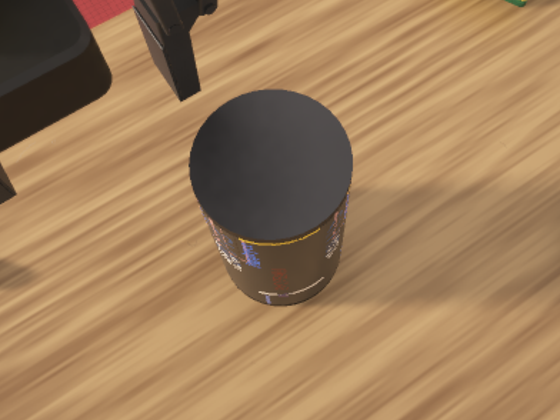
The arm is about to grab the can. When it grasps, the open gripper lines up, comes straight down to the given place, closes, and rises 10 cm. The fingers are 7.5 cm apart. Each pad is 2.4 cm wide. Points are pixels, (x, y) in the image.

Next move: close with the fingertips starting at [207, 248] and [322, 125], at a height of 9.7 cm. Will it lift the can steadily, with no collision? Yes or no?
Yes
